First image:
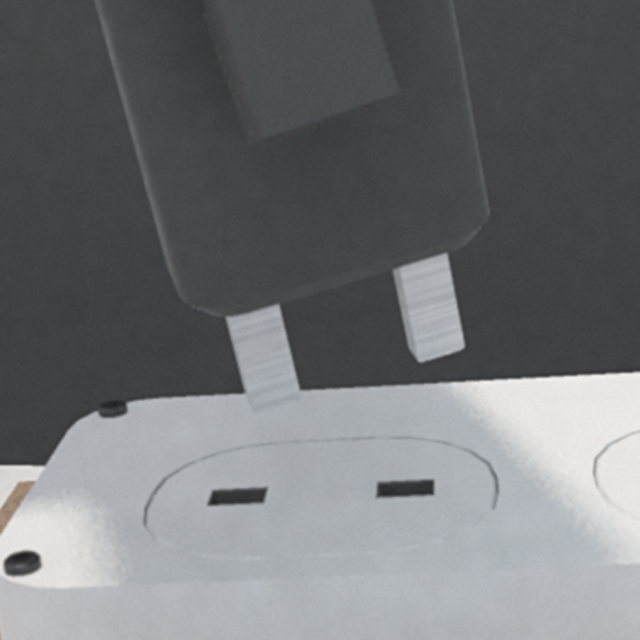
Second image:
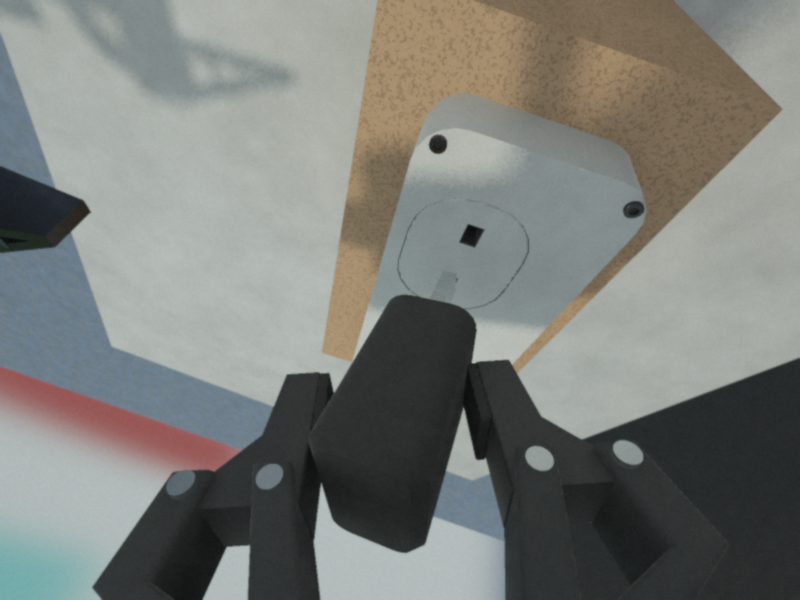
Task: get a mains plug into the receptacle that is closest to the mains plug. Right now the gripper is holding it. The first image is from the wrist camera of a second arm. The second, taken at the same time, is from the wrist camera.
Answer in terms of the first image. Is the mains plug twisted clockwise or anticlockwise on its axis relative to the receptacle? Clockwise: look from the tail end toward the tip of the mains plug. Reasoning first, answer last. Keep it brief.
Across its tip, its midline runs from (251, 409) to (460, 344)
Matched to the receptacle, that would run from (249, 393) to (466, 359)
So it's rolled about 17° anticlockwise
Final answer: anticlockwise
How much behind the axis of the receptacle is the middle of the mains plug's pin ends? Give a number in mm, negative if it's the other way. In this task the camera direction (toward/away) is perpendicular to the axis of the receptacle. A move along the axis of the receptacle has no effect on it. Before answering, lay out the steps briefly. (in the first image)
The first image: tip at (356, 376), receptacle at (321, 492)
The second image: tip at (447, 309), receptacle at (458, 261)
Let g be the gap along the axis, d the offset away from the first image's camera, and s the offset to the right in the first image
s ≈ 5.8 mm
In the first image it looks 14.1 mm out along the axis: 0.92 g + 0.4 d - 0.01 s = 14.1
In the second image it looks -1.2 mm across the axis (right is positive): 0.99 d - 0.15 s = -1.2
Solving: g = 15.5 mm, d = -0.3 mm
Final answer: -0.3
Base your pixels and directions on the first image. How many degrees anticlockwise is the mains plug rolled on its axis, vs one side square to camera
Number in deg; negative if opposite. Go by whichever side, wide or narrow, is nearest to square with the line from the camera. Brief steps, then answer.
Across its tip, its midline runs from (251, 409) to (460, 344)
Square to the camera, that would run from (248, 400) to (464, 352)
So it's rolled about 10° anticlockwise
Final answer: 10
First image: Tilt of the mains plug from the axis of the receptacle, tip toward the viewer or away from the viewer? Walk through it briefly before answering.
If it were straight, the mains plug would be seen about 71° from end-on
It's seen about 61° from end-on
Its tail end leans 71 - 61 = 10° toward the viewer, so its tip points away from the viewer
Final answer: away
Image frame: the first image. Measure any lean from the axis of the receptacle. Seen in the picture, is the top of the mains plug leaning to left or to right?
left
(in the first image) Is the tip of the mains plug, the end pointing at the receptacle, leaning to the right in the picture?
Yes
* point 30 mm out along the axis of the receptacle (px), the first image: (301, 270)
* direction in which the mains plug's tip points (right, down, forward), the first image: [0.20, 0.90, 0.38]
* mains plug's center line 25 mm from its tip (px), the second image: (422, 369)
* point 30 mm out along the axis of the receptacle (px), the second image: (446, 336)
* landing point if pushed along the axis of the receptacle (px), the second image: (453, 273)
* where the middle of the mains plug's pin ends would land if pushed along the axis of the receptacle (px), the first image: (366, 489)
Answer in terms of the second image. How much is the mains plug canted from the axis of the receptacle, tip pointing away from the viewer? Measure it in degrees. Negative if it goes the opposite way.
9
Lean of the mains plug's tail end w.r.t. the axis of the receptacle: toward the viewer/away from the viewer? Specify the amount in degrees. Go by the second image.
9° toward
